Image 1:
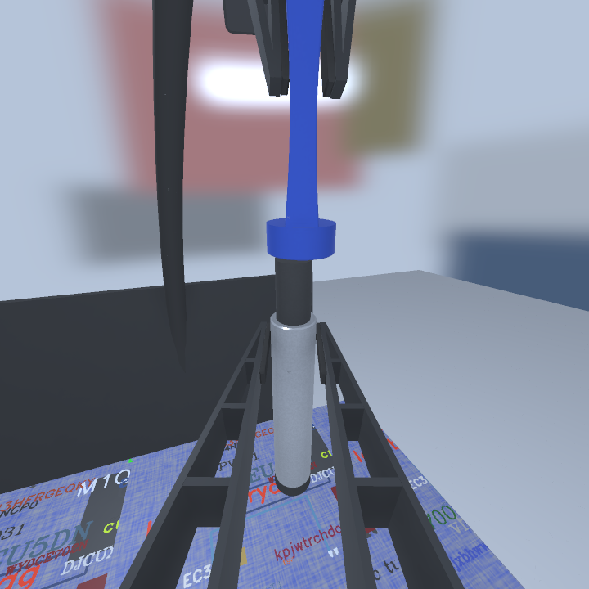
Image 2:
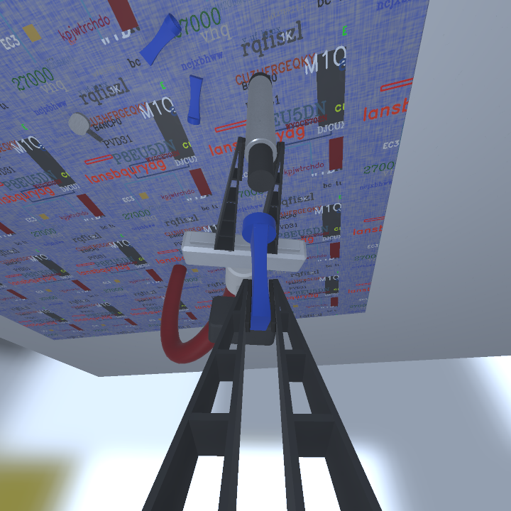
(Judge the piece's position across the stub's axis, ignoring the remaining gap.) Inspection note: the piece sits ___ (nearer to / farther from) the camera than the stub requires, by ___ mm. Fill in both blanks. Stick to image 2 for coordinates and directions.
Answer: Farther from, 26 mm

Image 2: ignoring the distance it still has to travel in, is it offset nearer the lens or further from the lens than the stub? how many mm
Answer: further from the lens, 26 mm

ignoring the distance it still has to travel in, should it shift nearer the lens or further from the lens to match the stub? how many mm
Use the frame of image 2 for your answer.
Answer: nearer the lens, 26 mm

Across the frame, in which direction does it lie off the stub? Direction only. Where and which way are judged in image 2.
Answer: left
